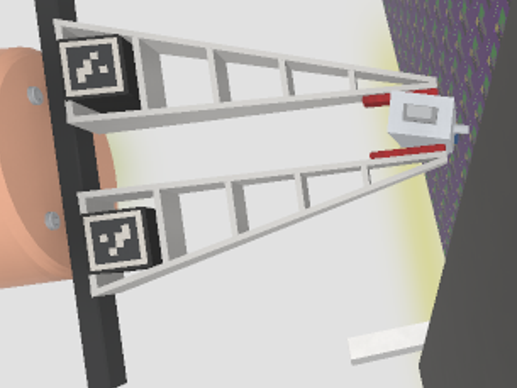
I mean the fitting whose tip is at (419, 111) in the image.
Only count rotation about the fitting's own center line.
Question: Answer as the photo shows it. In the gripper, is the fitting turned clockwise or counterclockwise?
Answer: clockwise
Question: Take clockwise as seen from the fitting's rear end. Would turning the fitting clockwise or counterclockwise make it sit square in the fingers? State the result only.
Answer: clockwise
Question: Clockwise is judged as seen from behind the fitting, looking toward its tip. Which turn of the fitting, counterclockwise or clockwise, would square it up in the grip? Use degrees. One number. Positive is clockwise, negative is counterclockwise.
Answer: +14
